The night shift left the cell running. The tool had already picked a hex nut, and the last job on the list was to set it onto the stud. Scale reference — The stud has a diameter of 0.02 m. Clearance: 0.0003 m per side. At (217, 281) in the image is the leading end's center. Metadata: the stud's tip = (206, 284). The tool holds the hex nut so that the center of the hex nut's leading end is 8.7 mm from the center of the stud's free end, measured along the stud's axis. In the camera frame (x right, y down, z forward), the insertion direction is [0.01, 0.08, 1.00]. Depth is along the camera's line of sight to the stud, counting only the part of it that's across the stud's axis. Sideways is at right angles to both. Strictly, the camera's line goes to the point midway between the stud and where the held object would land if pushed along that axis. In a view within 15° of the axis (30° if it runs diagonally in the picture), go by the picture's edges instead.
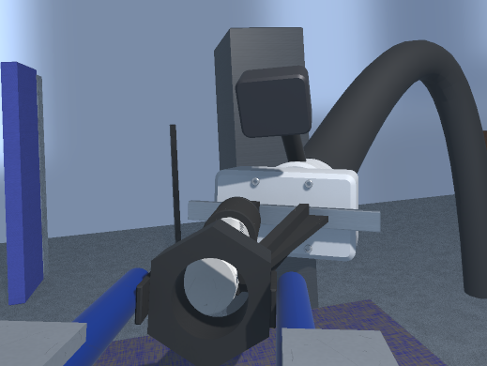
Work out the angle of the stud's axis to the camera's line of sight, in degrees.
20 deg
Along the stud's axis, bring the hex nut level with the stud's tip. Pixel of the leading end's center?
(221, 272)
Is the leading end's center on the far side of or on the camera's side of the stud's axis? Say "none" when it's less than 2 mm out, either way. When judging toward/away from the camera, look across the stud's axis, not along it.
camera's side
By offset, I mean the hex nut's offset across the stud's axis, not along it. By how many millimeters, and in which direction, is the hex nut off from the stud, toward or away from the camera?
5.5 mm toward the camera
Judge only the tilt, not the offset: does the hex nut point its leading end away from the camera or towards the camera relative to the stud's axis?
away
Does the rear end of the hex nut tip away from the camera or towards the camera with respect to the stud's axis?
towards
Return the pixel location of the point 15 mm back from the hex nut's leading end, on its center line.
(210, 296)
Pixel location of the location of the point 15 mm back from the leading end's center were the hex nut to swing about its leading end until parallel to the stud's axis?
(210, 299)
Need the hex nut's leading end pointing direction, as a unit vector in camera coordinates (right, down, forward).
[0.01, 0.13, 0.99]
